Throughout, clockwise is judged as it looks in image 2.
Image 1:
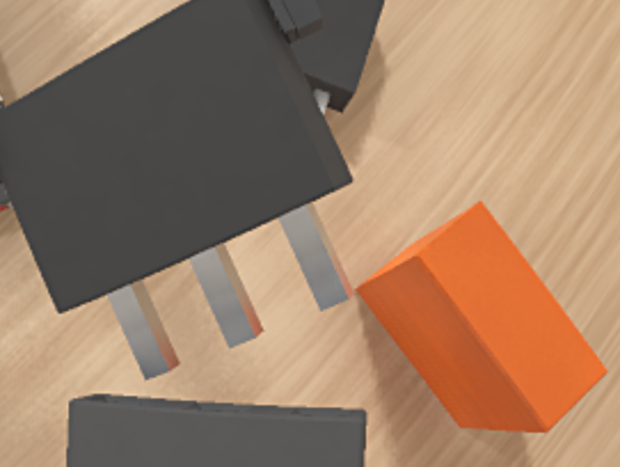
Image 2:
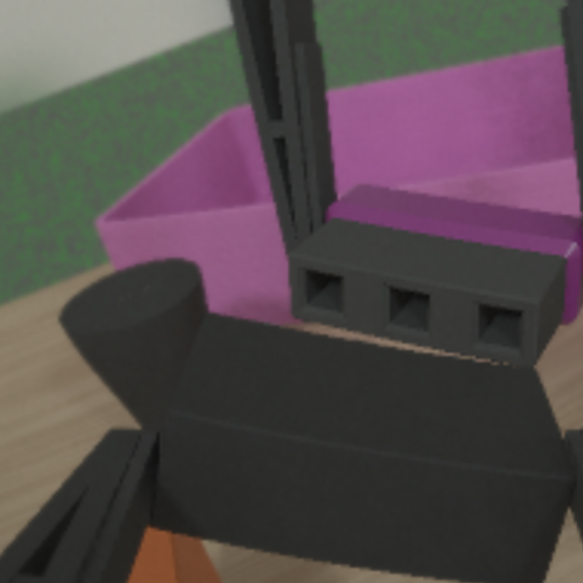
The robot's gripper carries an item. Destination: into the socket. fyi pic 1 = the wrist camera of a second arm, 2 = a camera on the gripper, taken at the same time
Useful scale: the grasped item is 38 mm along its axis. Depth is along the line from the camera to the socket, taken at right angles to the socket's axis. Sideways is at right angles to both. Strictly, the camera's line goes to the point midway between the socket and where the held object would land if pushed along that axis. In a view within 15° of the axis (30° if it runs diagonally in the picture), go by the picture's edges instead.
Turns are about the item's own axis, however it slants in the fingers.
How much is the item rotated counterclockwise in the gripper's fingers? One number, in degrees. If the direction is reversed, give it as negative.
-11
